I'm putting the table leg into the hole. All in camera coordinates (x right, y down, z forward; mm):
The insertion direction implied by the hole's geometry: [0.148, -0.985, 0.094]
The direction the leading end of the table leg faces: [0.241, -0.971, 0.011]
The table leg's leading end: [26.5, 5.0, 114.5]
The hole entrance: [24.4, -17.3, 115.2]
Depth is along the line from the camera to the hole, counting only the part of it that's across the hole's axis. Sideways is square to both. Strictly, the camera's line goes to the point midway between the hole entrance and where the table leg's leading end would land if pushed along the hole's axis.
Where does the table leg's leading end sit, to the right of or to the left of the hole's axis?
right
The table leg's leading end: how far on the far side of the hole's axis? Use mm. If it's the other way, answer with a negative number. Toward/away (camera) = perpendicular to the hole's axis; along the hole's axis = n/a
+2.5
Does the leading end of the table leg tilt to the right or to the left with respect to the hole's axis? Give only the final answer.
right
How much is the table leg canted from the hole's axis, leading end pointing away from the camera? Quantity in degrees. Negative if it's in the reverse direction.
-4
